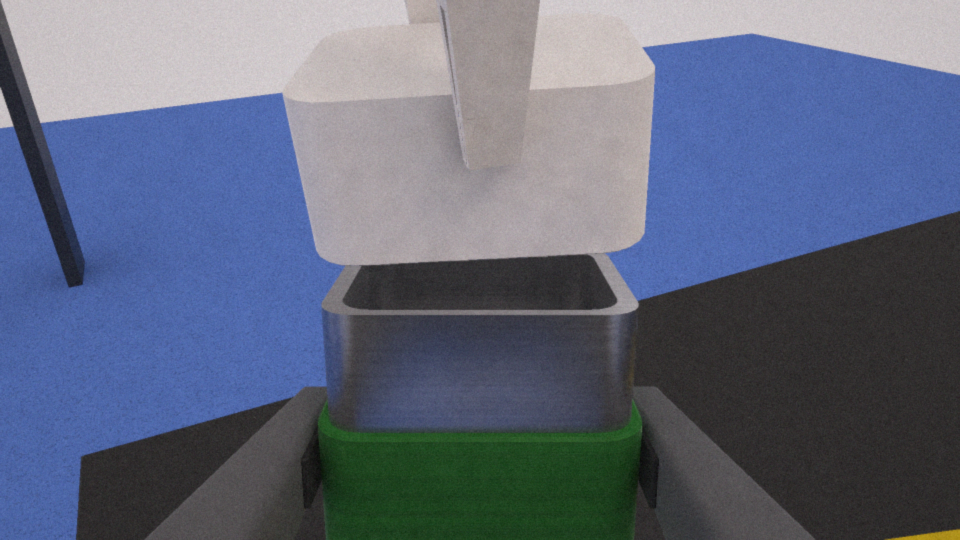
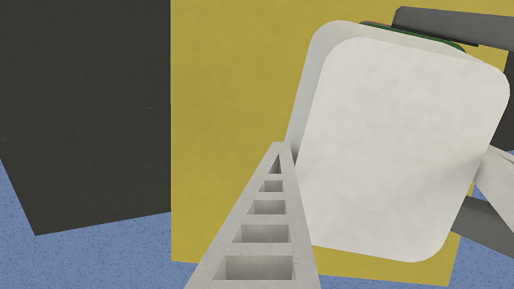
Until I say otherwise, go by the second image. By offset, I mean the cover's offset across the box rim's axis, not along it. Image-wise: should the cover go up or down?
Down
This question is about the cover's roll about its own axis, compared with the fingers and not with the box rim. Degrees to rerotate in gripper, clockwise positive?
-12°
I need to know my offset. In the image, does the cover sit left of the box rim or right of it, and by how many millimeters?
Left of it, 8.0 mm
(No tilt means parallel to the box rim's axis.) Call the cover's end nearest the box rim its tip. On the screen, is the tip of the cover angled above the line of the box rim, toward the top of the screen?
Yes
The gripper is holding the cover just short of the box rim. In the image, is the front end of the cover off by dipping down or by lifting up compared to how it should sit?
up
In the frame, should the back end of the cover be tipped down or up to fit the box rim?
up
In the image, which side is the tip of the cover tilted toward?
Left
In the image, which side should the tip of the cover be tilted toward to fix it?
Right
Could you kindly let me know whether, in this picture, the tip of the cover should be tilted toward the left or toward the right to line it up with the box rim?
The tip should be tilted toward the right.
